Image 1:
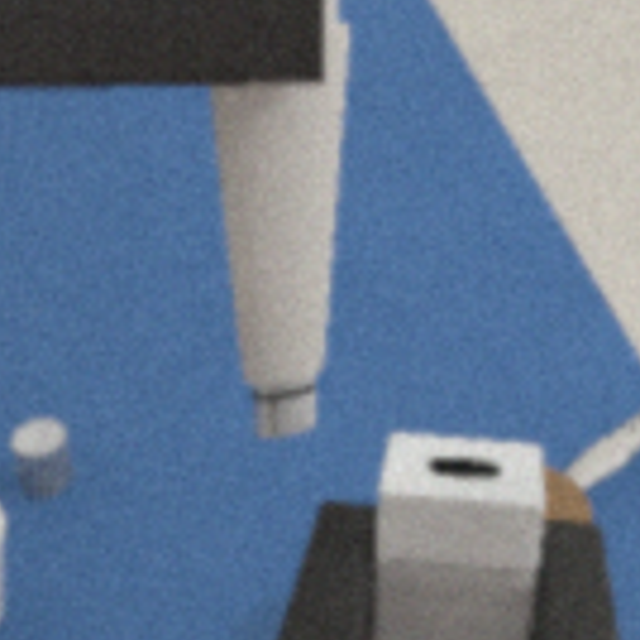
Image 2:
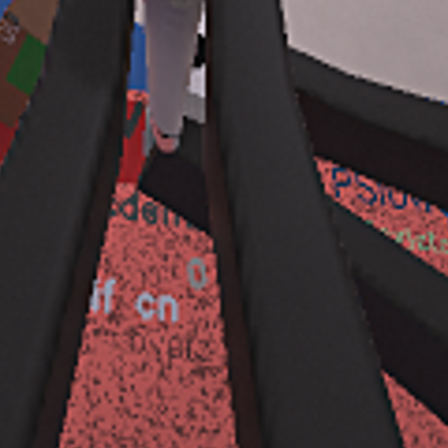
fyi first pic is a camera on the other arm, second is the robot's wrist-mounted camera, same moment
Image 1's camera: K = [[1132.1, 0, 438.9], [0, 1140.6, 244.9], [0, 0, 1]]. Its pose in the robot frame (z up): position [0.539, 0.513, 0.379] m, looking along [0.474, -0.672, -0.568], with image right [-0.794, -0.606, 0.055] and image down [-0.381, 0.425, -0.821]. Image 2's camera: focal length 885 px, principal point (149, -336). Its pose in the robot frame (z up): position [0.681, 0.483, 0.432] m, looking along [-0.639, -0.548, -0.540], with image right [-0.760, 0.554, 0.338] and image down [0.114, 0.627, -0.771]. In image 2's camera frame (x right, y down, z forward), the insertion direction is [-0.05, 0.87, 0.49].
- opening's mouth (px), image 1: (463, 467)
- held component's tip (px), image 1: (284, 428)
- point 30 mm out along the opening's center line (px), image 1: (486, 172)
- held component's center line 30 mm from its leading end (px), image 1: (279, 127)
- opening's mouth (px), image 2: (195, 51)
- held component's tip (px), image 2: (164, 132)
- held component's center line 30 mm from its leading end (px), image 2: (170, 9)
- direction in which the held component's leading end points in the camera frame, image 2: [-0.02, 0.85, 0.52]
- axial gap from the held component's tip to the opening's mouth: 3 mm
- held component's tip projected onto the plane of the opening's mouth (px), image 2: (163, 143)
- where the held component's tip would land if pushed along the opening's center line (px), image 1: (284, 453)
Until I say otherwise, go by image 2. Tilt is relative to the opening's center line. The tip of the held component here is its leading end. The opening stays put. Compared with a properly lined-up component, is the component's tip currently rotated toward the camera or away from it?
The tip is rotated 2° away from the camera.
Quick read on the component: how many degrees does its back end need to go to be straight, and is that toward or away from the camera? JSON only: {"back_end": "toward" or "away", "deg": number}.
{"back_end": "away", "deg": 2}
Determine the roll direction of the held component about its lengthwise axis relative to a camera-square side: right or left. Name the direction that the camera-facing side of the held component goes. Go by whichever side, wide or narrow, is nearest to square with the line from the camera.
right
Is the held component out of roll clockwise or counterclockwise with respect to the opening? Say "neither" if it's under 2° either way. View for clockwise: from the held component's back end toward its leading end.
counterclockwise
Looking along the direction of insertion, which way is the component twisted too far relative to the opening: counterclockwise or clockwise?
counterclockwise
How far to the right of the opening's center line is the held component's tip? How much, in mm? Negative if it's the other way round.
-4
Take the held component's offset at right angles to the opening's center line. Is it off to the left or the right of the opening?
left
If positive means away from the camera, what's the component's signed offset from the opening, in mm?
-18 mm
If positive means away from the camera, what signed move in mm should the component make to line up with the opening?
+18 mm
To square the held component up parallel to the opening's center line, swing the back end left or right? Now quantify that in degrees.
right, 1°
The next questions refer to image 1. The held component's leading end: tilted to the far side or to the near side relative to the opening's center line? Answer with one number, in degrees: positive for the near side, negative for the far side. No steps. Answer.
+1
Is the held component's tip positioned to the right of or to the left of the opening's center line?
left
